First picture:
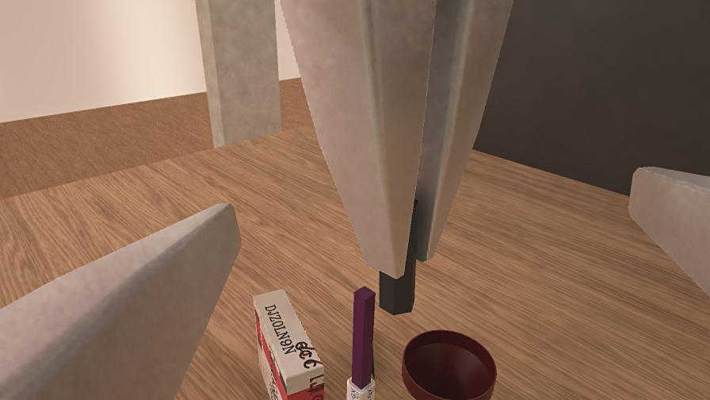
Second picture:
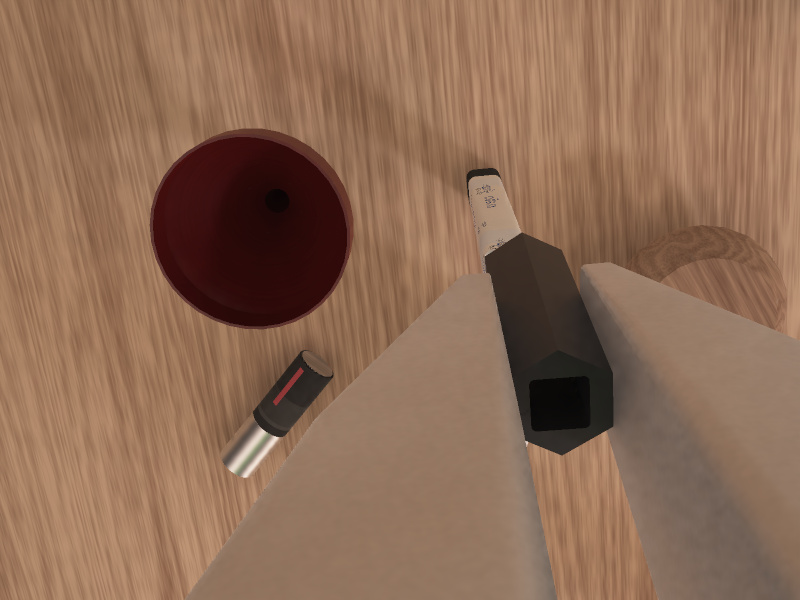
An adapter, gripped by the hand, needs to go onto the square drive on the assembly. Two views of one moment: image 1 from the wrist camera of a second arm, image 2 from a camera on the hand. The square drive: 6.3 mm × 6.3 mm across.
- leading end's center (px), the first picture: (397, 304)
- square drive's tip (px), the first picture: (364, 292)
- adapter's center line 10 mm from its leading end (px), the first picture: (397, 281)
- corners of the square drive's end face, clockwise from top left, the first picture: (353, 292), (364, 285), (376, 293), (364, 300)
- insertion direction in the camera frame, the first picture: [-0.02, 0.89, 0.45]
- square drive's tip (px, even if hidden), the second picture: (532, 357)
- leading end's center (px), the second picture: (523, 273)
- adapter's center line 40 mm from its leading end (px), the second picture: (558, 399)
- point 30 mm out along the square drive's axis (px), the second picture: (557, 444)
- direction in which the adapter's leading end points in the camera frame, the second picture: [0.03, -0.39, 0.92]
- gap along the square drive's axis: 3 mm
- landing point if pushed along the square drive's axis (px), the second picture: (521, 266)
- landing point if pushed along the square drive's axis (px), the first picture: (396, 311)

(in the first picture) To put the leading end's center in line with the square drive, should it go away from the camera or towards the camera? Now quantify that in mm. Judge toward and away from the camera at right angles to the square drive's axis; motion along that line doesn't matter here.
away, 10 mm

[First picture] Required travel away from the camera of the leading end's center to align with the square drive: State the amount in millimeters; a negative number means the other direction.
10

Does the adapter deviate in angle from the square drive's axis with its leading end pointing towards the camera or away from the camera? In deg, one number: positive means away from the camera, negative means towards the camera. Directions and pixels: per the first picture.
-3

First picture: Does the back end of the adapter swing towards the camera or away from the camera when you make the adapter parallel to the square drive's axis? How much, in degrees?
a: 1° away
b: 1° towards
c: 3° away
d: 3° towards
d

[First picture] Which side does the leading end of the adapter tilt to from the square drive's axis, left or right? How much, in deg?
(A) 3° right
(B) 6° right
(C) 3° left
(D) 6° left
A

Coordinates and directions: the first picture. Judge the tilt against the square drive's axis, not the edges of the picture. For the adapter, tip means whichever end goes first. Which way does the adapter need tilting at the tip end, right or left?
Left
